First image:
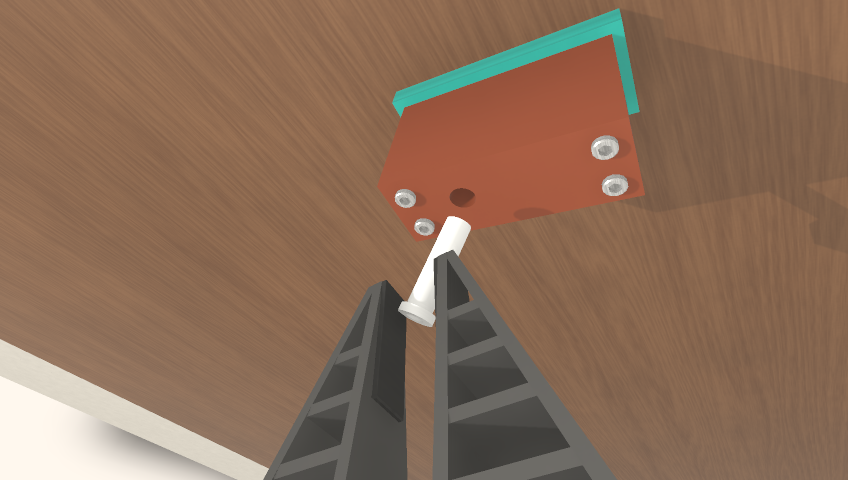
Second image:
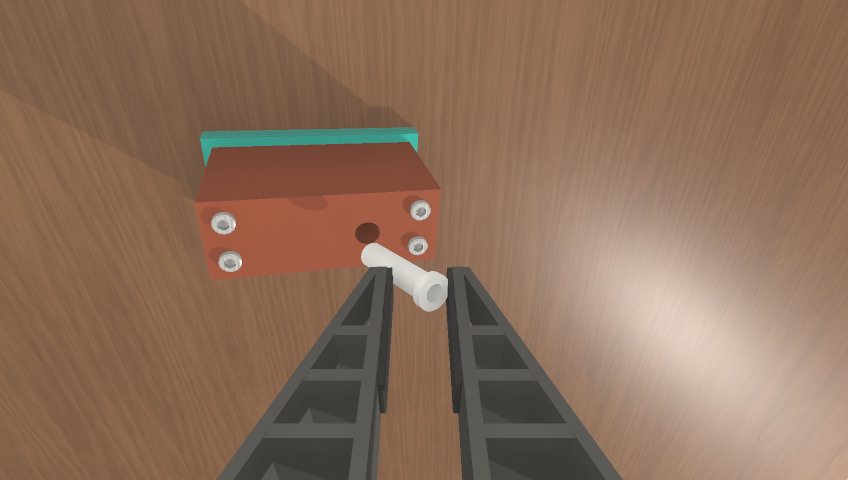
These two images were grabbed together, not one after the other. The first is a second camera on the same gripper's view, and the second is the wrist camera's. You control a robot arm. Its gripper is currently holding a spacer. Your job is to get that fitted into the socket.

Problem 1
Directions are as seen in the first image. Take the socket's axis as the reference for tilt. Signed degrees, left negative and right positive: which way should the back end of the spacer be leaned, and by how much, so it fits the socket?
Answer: +14°
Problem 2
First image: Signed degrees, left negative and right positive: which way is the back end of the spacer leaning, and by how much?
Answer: -14°
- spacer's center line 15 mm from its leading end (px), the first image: (432, 280)
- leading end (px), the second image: (371, 254)
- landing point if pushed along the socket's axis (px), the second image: (365, 235)
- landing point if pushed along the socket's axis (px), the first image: (463, 196)
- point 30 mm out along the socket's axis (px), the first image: (446, 298)
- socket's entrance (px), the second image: (367, 233)
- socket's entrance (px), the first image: (462, 198)
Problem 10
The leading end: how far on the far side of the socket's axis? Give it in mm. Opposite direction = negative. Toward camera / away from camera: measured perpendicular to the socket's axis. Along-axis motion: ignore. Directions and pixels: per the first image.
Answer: -0.7
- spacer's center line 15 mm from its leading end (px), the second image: (407, 276)
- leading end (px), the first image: (458, 223)
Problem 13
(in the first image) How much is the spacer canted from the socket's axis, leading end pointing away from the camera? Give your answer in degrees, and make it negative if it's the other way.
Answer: -20
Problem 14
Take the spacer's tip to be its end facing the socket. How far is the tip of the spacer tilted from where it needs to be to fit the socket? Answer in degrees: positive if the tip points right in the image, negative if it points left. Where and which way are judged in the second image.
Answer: -24°
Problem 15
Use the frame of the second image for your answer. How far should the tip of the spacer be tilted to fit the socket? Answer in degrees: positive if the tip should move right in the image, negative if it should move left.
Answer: +24°
